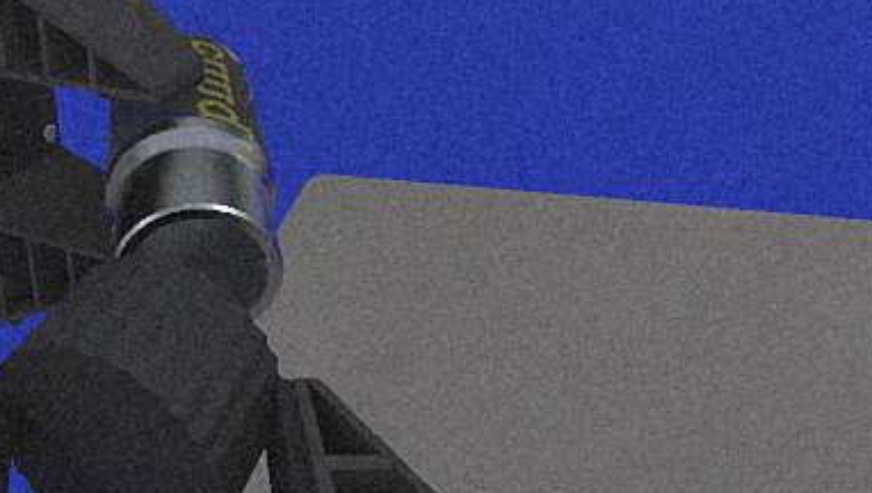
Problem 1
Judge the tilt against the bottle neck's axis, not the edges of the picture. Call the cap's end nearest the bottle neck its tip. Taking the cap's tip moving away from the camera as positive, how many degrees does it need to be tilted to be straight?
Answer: -4°
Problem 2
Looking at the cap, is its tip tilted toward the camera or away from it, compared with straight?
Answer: away
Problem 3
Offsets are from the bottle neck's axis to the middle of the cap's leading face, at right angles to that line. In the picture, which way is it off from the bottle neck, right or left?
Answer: left
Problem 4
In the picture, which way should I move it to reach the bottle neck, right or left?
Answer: right
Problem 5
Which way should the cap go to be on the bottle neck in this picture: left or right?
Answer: right
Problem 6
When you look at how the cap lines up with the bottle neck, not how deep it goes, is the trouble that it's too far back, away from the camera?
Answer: No
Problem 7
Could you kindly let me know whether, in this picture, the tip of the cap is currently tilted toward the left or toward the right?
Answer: The tip is tilted toward the right.
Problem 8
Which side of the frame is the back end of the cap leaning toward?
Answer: Left
